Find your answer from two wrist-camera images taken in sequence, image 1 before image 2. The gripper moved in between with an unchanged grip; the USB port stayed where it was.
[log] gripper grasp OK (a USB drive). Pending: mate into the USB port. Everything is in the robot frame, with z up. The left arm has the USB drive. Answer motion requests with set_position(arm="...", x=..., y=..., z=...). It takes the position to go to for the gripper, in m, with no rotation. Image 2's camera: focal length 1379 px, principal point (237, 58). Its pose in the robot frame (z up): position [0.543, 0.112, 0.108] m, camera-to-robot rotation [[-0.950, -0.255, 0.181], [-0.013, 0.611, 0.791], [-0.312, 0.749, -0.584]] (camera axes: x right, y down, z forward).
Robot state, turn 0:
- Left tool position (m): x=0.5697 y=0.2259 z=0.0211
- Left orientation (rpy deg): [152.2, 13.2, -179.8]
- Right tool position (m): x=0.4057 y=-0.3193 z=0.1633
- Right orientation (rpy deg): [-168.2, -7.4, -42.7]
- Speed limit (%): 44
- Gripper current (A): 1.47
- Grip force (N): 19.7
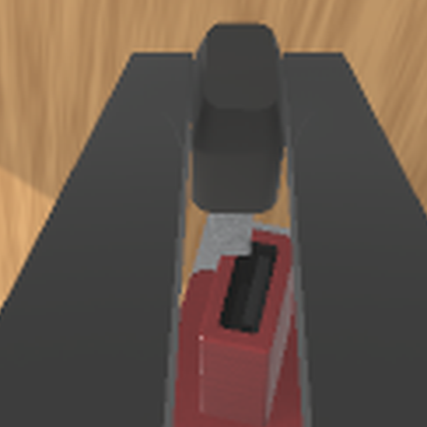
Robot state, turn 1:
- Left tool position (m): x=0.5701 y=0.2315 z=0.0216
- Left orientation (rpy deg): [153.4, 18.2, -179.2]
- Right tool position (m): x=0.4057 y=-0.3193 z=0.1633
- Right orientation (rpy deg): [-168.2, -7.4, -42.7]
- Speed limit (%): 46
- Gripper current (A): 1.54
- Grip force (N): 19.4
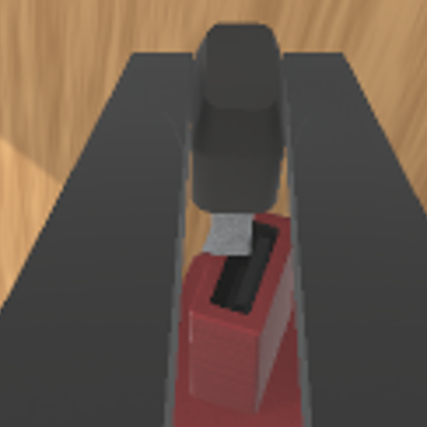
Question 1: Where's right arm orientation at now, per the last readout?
[-168.2, -7.4, -42.7]
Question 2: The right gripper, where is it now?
x=0.4057 y=-0.3193 z=0.1633
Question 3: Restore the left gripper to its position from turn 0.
set_position(arm="left", x=0.5697, y=0.2259, z=0.0211)
